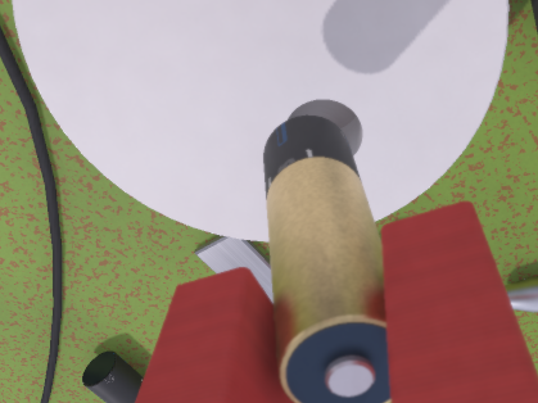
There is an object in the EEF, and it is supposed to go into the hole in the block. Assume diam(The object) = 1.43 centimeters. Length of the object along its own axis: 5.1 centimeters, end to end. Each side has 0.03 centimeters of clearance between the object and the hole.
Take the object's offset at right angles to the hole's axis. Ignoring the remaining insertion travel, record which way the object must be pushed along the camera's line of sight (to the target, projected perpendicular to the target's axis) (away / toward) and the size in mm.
Away, 6.6 mm

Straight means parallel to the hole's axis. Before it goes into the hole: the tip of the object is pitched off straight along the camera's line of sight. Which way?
Away from the lens

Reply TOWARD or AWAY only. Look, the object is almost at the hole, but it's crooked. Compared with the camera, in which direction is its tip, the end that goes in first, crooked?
AWAY

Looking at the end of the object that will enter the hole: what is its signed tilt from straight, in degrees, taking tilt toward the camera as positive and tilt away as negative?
-8.6°

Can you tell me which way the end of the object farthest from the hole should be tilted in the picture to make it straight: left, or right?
Left

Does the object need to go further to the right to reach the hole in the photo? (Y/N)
Y

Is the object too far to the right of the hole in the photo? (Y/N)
N
